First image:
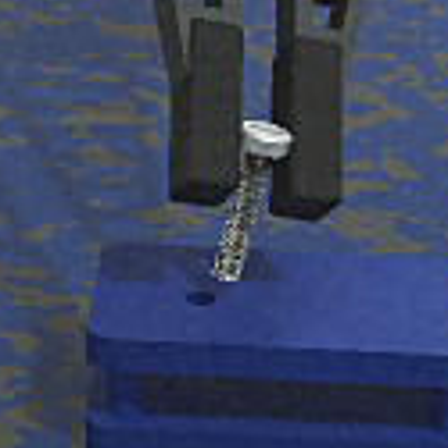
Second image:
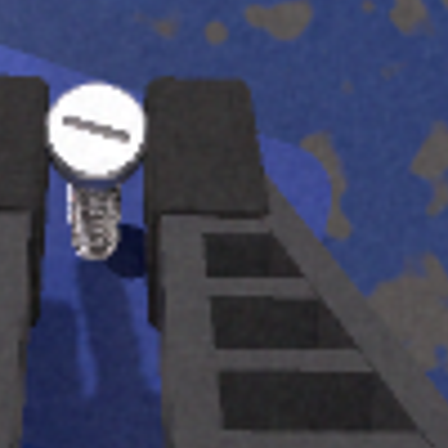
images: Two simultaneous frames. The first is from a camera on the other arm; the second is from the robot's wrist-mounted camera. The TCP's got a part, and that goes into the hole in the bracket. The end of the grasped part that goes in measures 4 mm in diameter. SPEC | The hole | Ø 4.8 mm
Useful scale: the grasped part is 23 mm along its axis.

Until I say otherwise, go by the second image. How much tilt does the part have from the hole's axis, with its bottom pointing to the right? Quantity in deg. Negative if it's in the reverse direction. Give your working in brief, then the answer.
Bottom at (94, 238)
20 mm back along its center line: (96, 146)
If it were straight, that would be at (151, 151)
The difference has a component of 54.0 px to the left
At about 13.13 px/mm, that's 54.0 / 13.13 = 4.1 mm
Its upper end leans asin(4.1 / 20) = 12° that way, so its bottom points to the right
=> 12
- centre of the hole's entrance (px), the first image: (200, 298)
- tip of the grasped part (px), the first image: (225, 276)
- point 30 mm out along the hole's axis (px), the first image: (209, 107)
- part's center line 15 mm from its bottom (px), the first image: (251, 183)
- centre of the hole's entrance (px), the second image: (129, 251)
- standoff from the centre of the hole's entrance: 3.2 mm
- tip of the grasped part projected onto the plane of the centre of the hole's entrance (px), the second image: (86, 250)
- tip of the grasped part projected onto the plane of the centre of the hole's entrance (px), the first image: (224, 296)
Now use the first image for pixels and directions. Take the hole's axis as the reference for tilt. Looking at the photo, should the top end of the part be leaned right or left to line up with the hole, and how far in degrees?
Left, 12°
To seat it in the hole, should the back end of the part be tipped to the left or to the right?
left
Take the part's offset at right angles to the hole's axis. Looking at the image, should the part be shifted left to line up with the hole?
Yes
